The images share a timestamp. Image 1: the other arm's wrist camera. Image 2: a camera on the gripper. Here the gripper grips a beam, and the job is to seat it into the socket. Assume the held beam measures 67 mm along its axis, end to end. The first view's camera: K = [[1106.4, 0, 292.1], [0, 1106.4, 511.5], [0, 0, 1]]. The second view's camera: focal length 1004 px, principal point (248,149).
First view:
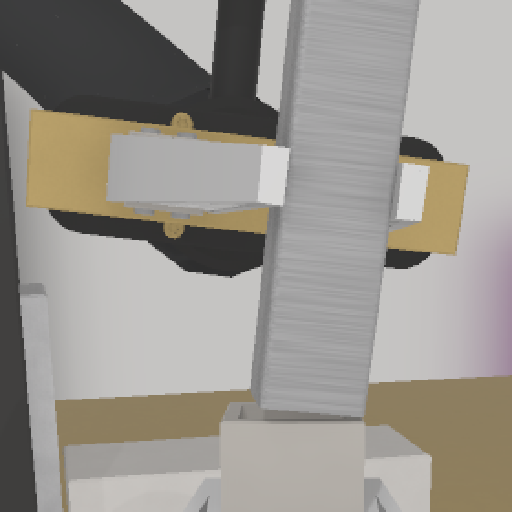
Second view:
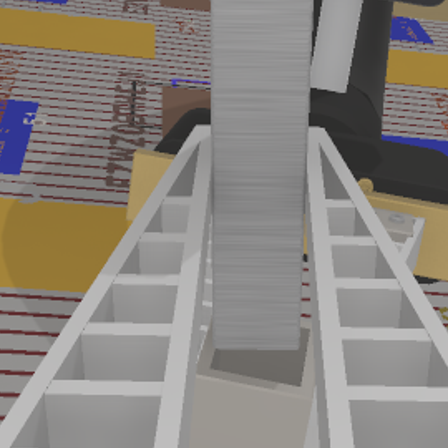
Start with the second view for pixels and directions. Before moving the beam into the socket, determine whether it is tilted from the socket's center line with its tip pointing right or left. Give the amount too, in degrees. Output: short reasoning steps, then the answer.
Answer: Tip at (256,323)
50 mm back along its center line: (260,60)
If it were straight, that would be at (295,69)
The difference has a component of 36.0 px left
At about 6.45 px/mm, that's 36.0 / 6.45 = 5.6 mm
Its rear end leans asin(5.6 / 50) = 6° that way, so its tip points right
=> Right, 6 degrees
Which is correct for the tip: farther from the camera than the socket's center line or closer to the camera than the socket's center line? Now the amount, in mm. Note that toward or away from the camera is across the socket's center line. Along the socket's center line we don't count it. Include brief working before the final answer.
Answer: The second view: tip at (256,323), socket at (261,348)
The first view: tip at (305,403), socket at (292,411)
Let g be the gap along the axis, d the offset away from the second view's camera, and s the offset to the right in the second view
s ≈ -1.6 mm
In the second view it looks 4.1 mm out along the axis: 0.77 g + 0.64 d = 4.1
In the first view it looks 1.2 mm out along the axis: 0.99 g - 0.14 d - 0.01 s = 1.2
Solving: g = 1.8 mm, d = 4.2 mm
=> Farther, 4.2 mm
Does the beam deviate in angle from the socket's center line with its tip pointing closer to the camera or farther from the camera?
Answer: Closer
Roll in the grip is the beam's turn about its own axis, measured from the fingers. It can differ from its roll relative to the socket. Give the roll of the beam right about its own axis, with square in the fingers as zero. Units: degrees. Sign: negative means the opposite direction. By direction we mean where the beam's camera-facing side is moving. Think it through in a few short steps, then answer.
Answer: Across its tip, its midline runs from (214,322) to (298,324)
Square in the fingers, that would run from (214,322) to (298,324)
So it's rolled about 0°
=> 0
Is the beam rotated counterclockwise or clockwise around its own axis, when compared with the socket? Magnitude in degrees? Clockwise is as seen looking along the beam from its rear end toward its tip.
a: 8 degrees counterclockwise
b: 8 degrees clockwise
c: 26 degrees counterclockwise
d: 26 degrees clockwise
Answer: a
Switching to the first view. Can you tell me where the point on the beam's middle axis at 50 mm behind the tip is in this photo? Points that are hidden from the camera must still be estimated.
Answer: (348,34)
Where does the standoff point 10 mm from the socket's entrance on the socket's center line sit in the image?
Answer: (292,343)
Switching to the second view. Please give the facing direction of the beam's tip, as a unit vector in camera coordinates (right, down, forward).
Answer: [-0.01, 0.90, 0.44]
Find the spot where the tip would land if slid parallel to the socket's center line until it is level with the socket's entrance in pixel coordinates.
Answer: (255,331)
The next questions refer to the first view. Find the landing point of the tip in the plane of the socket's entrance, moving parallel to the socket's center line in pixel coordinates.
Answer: (305,415)
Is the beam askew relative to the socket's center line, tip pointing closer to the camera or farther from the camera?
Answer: Farther
